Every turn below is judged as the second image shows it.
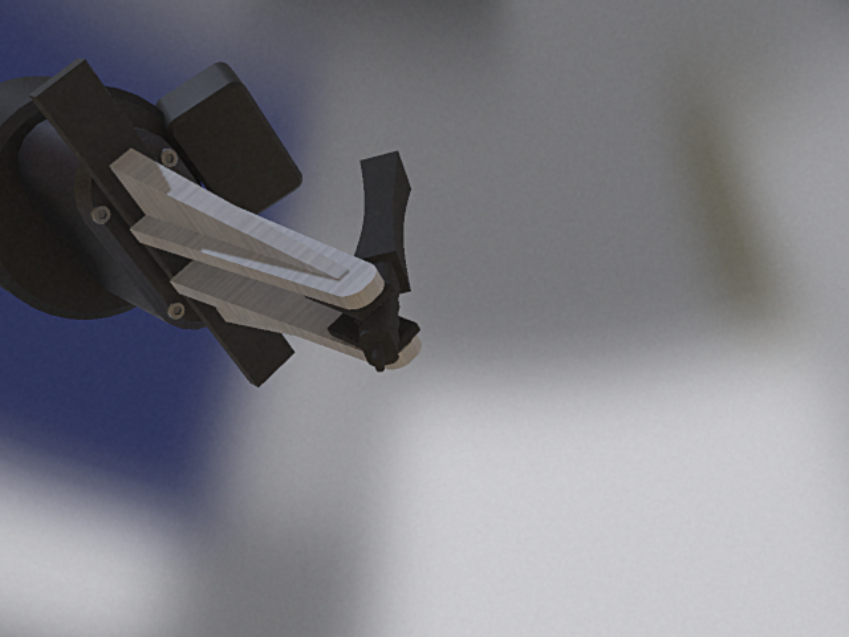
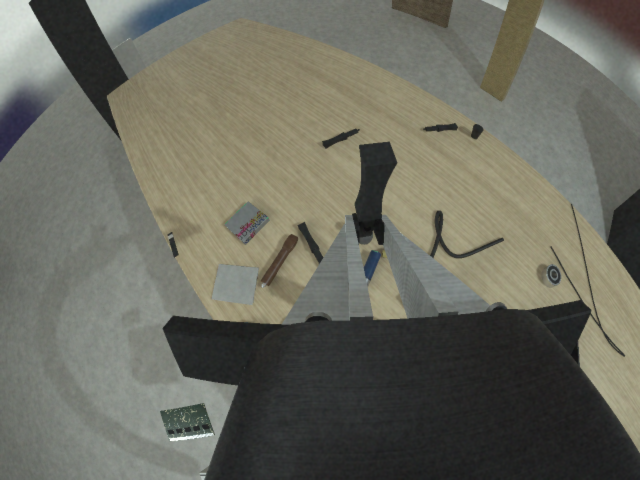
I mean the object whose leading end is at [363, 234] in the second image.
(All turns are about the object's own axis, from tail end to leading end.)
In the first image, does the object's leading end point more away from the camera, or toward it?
toward
